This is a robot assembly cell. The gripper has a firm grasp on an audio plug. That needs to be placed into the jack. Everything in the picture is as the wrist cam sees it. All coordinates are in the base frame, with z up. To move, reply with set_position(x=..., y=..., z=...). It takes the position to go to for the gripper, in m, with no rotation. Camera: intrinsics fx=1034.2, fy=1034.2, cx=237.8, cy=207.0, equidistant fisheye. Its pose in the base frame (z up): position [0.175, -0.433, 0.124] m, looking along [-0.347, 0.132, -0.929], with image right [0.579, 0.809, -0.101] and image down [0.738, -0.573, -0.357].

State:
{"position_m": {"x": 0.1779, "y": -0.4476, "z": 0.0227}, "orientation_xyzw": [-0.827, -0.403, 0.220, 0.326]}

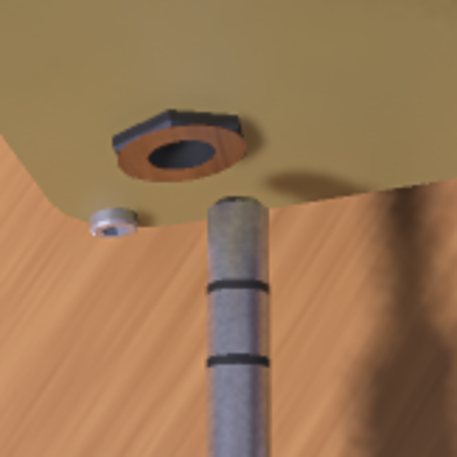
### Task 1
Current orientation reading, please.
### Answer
[-0.827, -0.403, 0.220, 0.326]
